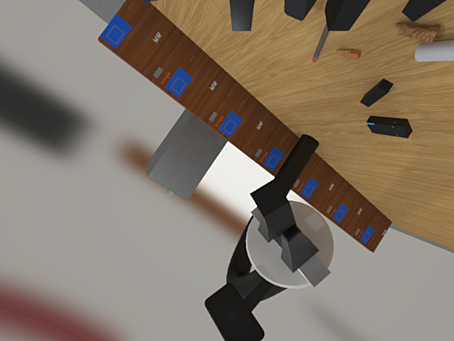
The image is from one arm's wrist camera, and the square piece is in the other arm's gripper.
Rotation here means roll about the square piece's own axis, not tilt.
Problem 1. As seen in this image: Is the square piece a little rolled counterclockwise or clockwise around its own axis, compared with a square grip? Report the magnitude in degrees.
clockwise, 9.9°
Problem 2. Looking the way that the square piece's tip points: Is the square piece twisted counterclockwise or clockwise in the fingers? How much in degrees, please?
counterclockwise, 9.9°
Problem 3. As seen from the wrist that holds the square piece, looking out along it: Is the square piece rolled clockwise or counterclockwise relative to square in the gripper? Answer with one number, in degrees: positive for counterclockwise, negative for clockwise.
9.9
